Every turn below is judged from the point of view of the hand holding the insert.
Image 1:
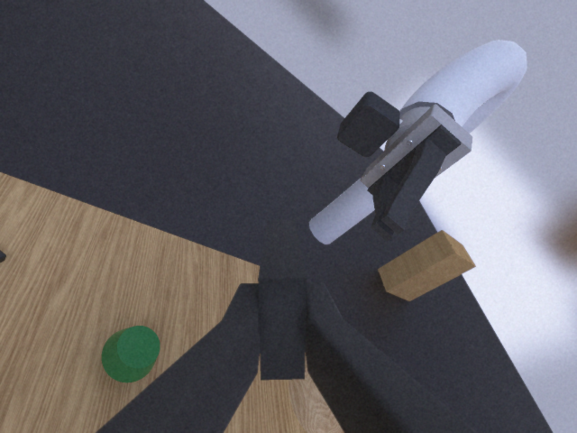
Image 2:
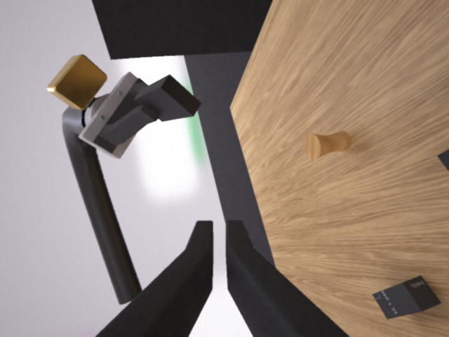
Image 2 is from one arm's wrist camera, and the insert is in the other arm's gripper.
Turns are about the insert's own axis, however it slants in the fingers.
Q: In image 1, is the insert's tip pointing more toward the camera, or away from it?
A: Away
